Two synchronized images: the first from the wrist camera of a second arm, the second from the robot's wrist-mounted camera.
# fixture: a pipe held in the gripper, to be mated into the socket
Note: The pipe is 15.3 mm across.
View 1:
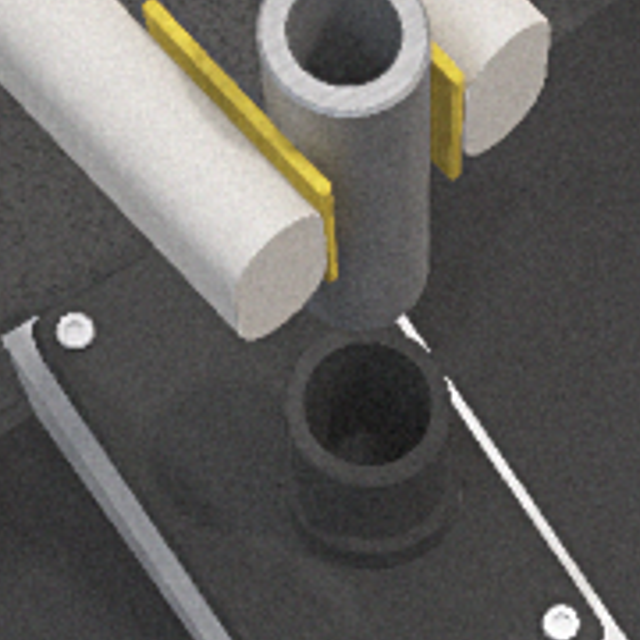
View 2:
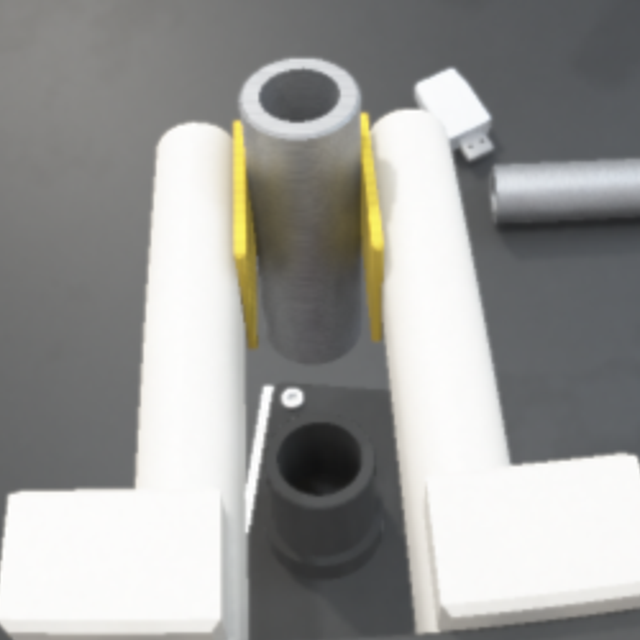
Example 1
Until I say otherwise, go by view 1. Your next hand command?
It's lined up and straight, so push it straight in.
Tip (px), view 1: (357, 263)
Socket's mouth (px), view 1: (367, 404)
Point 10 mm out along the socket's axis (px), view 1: (366, 375)
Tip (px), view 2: (313, 325)
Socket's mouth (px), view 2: (319, 458)
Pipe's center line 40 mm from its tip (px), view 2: (302, 142)
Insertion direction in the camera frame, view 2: [0.05, 0.71, 0.70]
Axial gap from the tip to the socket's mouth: 43.5 mm
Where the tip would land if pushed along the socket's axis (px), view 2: (321, 458)
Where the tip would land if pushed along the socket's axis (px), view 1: (365, 406)
